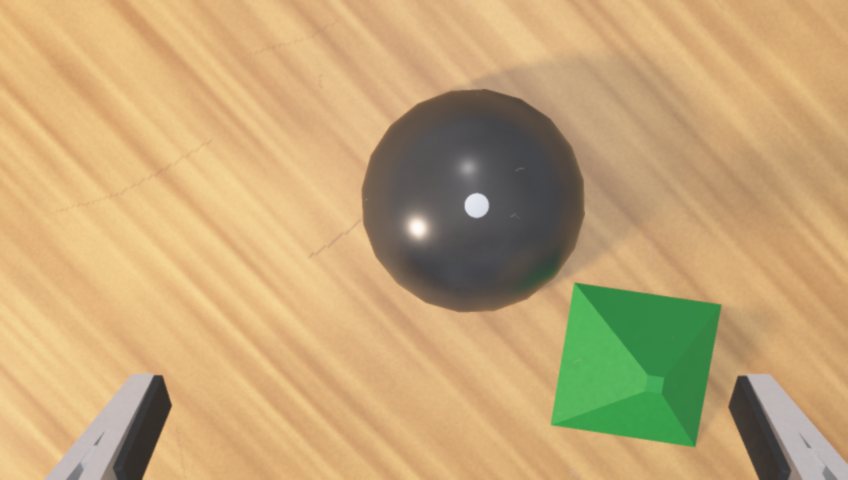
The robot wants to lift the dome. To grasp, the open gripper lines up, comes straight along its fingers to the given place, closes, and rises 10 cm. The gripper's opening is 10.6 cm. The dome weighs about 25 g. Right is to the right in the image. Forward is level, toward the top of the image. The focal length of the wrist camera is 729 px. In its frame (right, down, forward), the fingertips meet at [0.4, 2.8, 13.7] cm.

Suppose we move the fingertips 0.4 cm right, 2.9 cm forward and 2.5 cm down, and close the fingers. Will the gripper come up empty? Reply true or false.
true
